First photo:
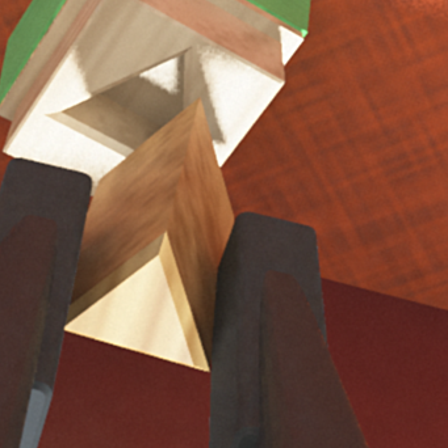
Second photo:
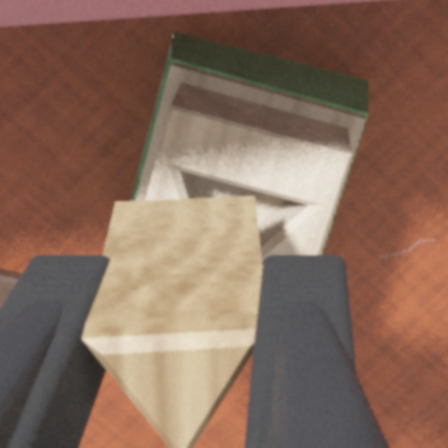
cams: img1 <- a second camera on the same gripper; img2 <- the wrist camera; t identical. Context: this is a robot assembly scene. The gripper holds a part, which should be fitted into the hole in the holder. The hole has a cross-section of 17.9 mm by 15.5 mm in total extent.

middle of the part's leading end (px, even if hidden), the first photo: [179, 160]
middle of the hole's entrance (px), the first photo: [141, 118]
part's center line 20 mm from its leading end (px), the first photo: [154, 254]
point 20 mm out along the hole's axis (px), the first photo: [127, 213]
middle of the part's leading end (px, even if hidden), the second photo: [187, 230]
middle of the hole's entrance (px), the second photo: [234, 225]
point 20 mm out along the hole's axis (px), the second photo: [220, 304]
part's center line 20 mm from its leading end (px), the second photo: [182, 320]
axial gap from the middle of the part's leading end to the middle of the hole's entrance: 4.9 mm
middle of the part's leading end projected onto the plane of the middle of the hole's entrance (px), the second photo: [192, 214]
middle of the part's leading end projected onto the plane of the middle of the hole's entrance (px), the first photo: [180, 139]
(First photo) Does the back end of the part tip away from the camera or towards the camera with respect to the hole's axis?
towards
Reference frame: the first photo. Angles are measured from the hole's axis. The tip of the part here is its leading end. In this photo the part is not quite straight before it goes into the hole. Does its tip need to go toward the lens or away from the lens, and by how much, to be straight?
Toward the lens, 3°
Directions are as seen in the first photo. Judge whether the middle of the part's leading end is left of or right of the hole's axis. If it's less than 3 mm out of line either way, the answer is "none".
right
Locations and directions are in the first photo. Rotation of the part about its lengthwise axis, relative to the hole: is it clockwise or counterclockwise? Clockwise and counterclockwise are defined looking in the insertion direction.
counterclockwise
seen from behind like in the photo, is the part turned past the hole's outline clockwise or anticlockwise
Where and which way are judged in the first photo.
anticlockwise
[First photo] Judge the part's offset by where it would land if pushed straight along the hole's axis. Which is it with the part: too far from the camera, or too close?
Too far from the camera, 2.5 mm.
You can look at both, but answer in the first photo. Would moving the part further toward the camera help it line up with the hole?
Yes
